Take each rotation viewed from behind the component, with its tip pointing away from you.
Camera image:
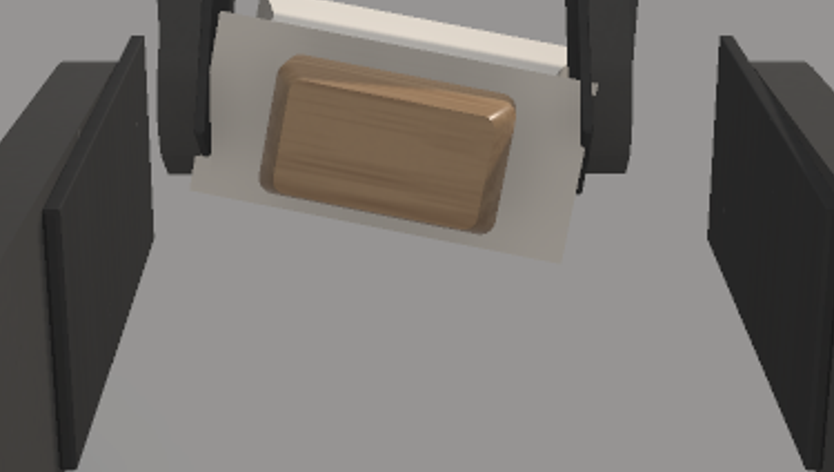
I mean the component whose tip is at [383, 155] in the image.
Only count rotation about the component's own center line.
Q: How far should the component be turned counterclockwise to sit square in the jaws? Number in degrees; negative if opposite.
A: -11
